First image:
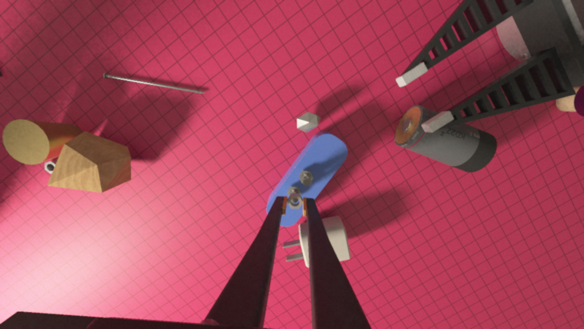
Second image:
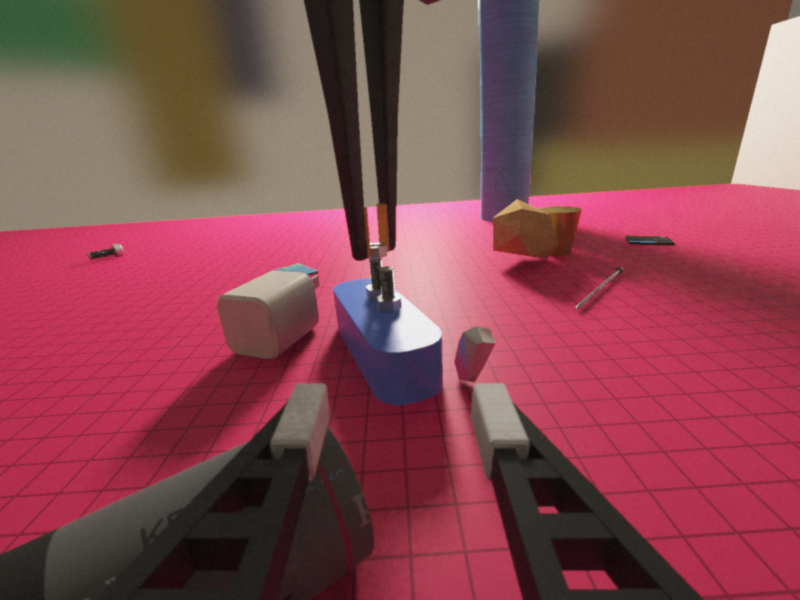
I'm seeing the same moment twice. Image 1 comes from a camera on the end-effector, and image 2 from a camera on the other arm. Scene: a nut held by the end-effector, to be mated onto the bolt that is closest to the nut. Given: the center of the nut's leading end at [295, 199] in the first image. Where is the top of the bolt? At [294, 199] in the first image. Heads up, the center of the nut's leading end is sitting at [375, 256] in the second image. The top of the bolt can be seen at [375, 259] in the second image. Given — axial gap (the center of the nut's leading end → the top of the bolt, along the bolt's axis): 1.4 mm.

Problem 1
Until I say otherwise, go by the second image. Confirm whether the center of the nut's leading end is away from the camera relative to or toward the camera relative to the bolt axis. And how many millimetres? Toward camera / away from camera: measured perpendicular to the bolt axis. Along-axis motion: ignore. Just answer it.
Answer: toward, 0.6 mm
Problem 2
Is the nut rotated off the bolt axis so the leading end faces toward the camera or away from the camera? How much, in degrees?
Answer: toward, 2 degrees
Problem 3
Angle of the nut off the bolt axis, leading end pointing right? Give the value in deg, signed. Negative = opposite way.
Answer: -1
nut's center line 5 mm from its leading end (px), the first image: [294, 202]
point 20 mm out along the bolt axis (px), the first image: [294, 210]
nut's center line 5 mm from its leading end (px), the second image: [374, 245]
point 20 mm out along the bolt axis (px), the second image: [371, 214]
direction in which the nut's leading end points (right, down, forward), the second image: [0.05, 0.94, 0.33]
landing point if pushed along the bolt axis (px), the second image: [375, 259]
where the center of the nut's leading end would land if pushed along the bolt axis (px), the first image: [295, 198]
